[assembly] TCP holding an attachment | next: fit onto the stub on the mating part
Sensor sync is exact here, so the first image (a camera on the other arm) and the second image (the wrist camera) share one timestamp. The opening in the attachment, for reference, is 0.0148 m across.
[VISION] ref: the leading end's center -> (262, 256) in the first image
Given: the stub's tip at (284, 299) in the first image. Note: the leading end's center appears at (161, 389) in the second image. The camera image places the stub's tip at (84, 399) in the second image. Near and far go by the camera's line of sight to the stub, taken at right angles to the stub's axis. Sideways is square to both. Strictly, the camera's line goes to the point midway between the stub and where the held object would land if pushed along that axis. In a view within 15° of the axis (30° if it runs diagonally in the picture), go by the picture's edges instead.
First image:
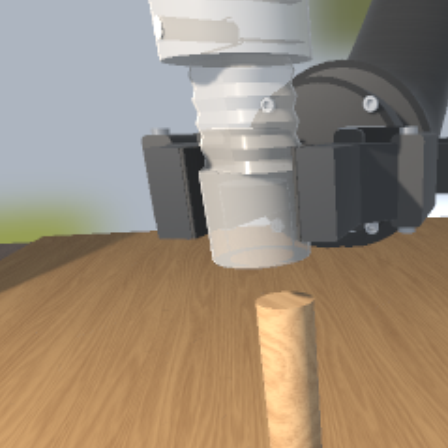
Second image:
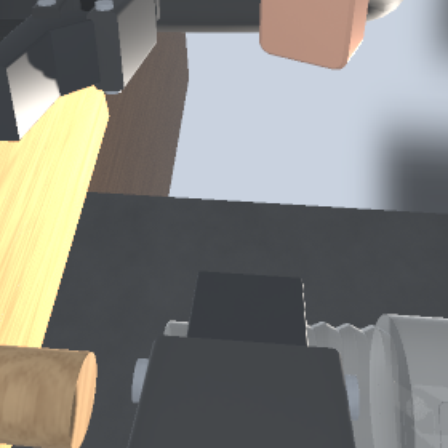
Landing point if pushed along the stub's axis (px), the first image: (267, 306)
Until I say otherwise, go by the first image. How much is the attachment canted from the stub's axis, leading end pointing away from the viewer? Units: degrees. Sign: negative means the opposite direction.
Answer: 1
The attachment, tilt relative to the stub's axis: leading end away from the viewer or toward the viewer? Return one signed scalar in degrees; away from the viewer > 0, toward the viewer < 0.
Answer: 1
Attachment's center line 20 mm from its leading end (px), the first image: (251, 164)
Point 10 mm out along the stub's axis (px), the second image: (143, 404)
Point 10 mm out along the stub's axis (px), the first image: (281, 260)
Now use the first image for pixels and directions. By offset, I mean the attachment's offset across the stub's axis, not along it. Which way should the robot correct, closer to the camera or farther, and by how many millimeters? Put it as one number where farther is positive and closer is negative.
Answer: +4 mm
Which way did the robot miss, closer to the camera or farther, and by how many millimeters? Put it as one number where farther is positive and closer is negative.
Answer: -4 mm
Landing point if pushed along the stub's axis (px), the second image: (94, 383)
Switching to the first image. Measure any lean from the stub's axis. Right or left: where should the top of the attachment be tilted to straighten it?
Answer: right
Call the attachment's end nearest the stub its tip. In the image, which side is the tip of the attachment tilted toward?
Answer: Right
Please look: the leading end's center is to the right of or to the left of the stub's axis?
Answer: Left
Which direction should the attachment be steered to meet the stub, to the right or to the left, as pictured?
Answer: It should be steered to the right.
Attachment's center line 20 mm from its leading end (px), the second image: (275, 397)
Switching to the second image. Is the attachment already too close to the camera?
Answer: No
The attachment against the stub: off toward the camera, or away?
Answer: away
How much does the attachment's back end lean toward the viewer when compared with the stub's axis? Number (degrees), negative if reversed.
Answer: -2
